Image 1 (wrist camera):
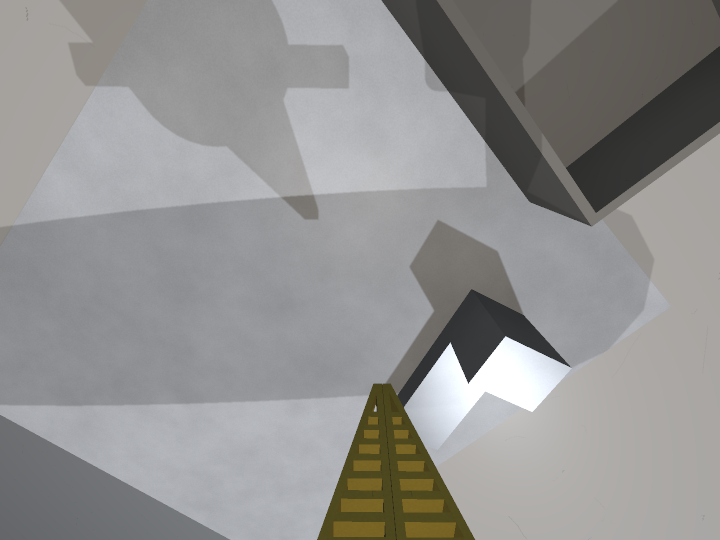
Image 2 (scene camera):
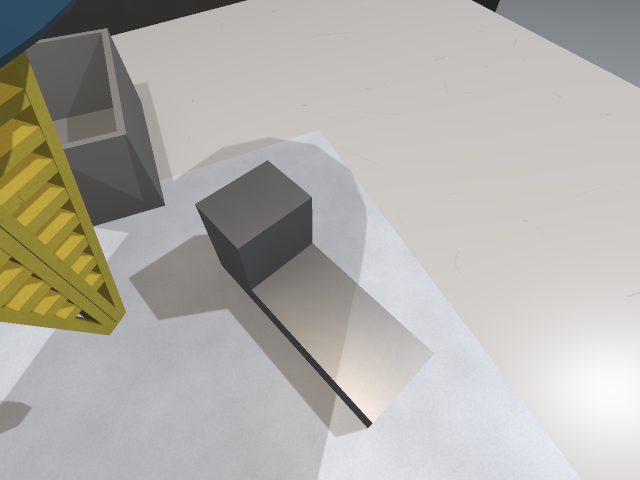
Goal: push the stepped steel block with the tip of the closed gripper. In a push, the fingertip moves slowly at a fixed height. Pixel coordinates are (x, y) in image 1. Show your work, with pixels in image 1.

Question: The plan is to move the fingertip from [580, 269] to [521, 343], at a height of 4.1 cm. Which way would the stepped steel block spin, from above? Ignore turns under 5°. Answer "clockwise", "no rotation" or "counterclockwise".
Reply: Center of mass: [471, 367]
Looking along the push, its line passes 0.1 cm right of the center of mass.
That leaves almost no lever to turn it.
Answer: no rotation
